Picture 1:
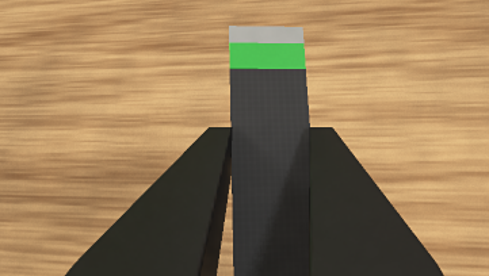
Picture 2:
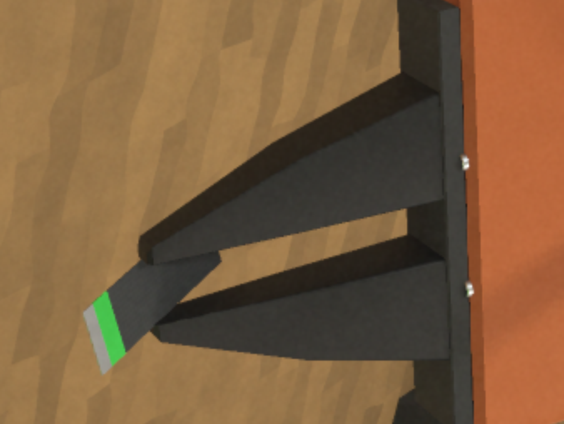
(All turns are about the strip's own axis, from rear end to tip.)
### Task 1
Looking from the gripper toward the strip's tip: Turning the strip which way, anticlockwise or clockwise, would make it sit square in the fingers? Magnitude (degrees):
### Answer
anticlockwise, 10 degrees
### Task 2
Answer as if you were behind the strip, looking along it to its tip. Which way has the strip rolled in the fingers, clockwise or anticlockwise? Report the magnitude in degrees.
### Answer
clockwise, 10 degrees
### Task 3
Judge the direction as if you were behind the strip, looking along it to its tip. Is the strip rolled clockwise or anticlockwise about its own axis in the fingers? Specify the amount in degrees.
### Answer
clockwise, 10 degrees
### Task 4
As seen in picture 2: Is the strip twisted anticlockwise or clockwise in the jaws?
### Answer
anticlockwise
